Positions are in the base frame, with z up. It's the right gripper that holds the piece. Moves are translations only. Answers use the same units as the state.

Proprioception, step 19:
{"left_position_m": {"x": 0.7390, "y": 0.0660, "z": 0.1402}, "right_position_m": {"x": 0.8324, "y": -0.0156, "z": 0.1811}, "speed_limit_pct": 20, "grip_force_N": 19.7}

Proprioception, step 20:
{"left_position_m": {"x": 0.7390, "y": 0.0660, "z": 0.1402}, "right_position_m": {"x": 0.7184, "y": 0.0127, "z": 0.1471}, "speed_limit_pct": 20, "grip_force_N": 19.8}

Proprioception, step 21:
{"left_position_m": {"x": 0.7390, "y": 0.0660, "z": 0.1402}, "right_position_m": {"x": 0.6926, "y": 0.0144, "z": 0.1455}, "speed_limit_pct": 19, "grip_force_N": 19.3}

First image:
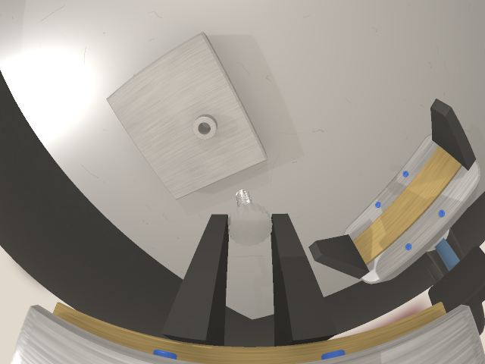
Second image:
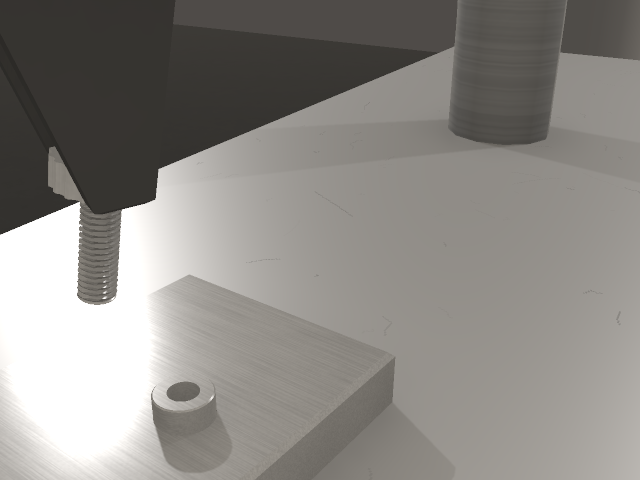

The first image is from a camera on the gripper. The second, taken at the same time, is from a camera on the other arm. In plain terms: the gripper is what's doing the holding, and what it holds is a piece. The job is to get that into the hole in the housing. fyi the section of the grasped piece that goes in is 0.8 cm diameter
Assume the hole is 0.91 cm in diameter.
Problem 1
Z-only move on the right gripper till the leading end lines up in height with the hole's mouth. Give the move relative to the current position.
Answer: {"x": 0.0000, "y": 0.0000, "z": -0.0488}

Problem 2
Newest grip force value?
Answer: 19.3 N

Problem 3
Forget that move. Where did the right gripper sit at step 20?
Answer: {"x": 0.7184, "y": 0.0127, "z": 0.1471}
